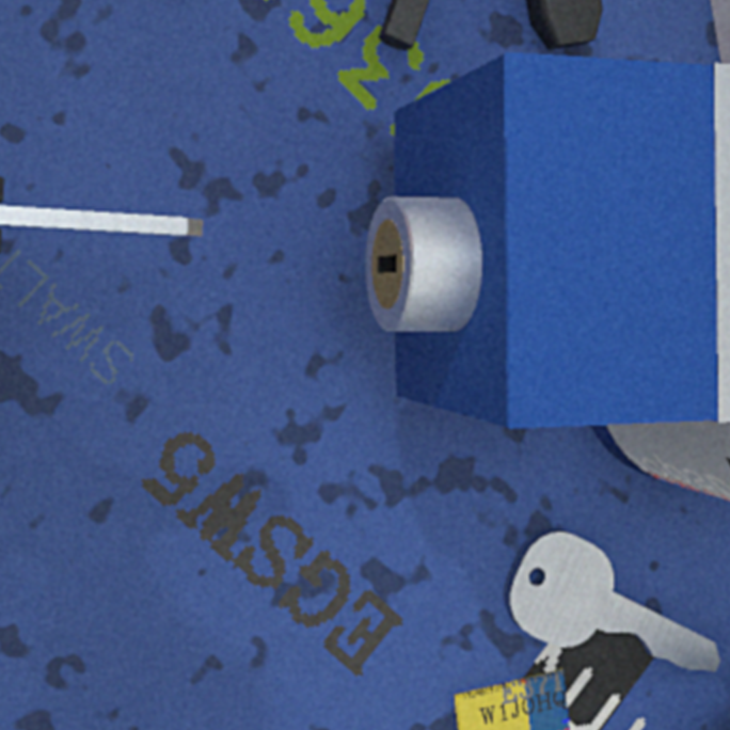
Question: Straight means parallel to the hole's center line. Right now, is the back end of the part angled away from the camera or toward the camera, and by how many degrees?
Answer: Toward the camera, 3 degrees
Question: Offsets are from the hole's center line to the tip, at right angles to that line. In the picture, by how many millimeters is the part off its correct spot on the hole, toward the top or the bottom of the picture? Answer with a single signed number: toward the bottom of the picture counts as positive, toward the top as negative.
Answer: -5.4 mm
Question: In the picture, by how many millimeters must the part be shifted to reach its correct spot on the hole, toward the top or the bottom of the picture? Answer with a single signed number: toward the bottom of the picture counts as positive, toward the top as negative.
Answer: +5.4 mm
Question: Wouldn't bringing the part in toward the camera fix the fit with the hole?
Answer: No
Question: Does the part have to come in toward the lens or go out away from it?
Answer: out
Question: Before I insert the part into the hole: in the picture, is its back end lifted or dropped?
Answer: Lifted
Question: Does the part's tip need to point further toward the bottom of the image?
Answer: No
